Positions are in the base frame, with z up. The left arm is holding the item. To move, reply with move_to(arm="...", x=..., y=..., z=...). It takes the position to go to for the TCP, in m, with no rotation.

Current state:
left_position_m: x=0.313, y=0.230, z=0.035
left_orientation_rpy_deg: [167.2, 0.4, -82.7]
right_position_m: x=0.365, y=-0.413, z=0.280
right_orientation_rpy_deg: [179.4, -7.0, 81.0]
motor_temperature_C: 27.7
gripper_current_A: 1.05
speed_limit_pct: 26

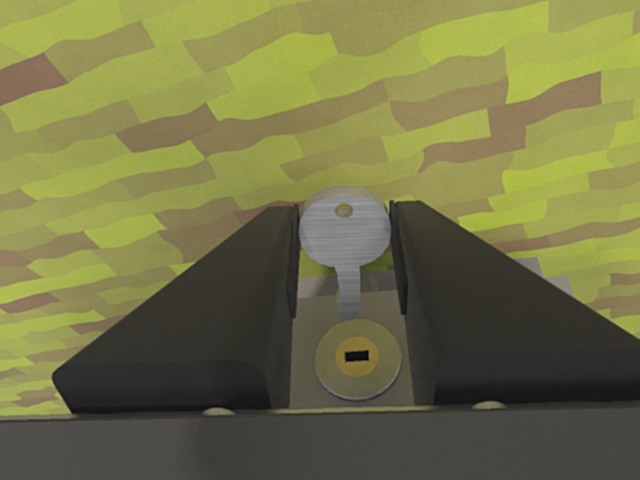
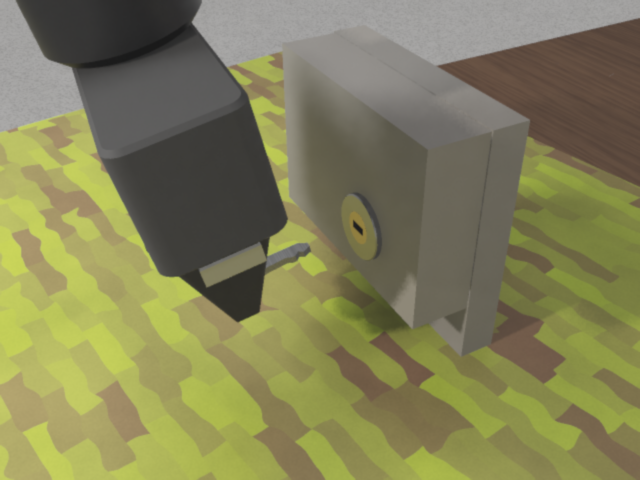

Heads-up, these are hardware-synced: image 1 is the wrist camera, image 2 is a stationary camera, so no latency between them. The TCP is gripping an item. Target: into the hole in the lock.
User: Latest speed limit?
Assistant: 26%
